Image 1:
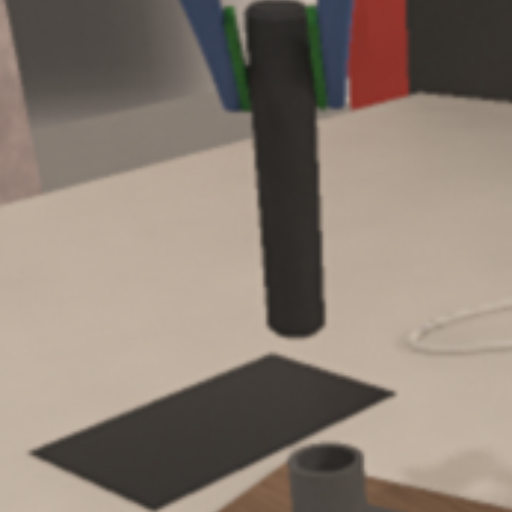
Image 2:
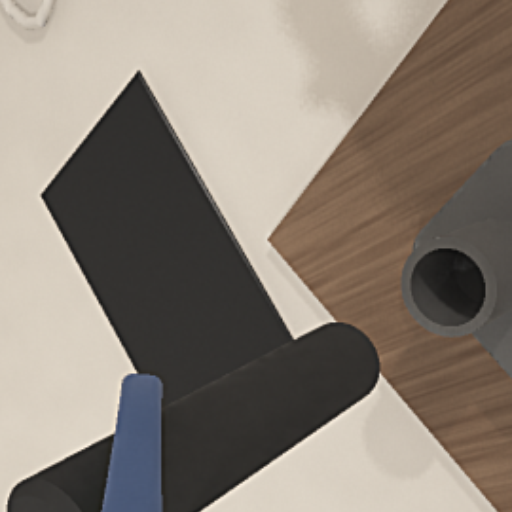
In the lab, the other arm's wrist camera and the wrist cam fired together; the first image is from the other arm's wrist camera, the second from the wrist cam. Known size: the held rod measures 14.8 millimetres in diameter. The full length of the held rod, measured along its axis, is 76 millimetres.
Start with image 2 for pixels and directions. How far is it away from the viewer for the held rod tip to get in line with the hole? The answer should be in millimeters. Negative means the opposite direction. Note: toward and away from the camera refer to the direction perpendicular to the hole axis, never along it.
-2.5
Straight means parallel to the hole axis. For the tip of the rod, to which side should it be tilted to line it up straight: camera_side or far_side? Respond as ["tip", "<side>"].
["tip", "camera_side"]
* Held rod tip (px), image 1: (296, 328)
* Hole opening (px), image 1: (325, 459)
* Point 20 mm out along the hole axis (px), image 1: (320, 390)
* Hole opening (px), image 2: (446, 287)
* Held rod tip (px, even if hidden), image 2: (344, 360)
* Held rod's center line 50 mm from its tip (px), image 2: (175, 462)
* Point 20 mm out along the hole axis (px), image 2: (396, 311)
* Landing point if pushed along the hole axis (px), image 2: (445, 310)
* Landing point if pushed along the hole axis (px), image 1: (308, 461)
